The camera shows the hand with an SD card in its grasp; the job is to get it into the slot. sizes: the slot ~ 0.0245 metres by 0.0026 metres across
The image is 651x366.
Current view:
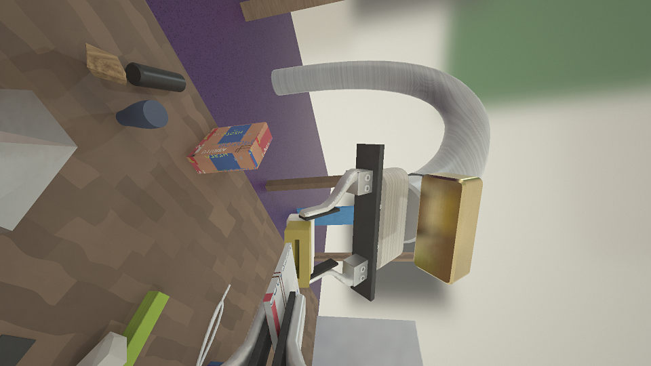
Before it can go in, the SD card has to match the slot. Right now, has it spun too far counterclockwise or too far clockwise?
counterclockwise
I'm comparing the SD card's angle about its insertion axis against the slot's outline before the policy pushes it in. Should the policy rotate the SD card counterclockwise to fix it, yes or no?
No.
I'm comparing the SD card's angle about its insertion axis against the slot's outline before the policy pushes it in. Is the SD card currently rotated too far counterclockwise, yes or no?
Yes.
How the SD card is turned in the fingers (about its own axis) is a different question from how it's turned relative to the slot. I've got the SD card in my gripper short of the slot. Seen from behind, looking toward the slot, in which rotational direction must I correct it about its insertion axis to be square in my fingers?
Clockwise
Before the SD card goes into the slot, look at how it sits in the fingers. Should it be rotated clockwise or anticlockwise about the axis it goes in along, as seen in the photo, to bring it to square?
It should be rotated clockwise.
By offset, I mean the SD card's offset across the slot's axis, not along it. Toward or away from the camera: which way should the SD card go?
Away from the camera
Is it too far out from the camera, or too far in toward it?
Too far in toward the camera, 15.9 mm.
